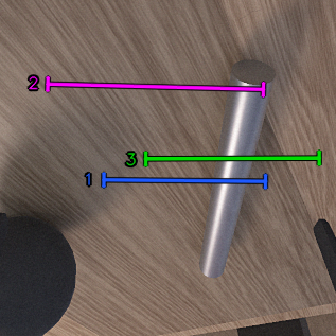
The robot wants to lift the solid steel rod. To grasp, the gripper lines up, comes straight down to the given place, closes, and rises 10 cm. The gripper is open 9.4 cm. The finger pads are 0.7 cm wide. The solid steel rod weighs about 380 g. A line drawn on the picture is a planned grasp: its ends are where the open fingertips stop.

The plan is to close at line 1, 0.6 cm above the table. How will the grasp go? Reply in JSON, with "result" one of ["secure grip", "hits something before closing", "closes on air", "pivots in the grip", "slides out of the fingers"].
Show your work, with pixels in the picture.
Open fingertips: (103, 179) and (265, 181)
Way in: clear.
The fingers overlap it by 1.2 cm from their tips.
Width at the pads: 1.9 cm
Once gripped, the pads press on it about 5° from head-on.
Weight: about 380 g
Center of mass: (227, 194), 0.9 cm horizontally from the middle of where it's gripped
The pads can hold that.
Answer: {"result": "secure grip"}
